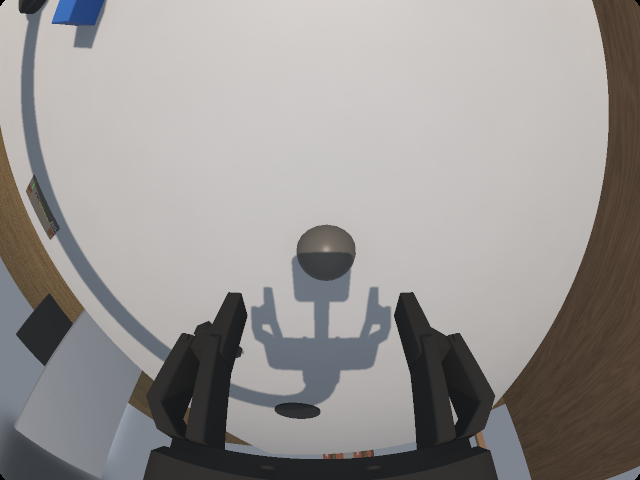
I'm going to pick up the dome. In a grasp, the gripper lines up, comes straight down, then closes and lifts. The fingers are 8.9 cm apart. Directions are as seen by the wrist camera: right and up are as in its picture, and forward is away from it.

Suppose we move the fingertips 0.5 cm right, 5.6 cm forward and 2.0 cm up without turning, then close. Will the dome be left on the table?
Yes.

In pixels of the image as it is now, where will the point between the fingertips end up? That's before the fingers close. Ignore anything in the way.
(327, 262)

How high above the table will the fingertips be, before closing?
1.7 cm
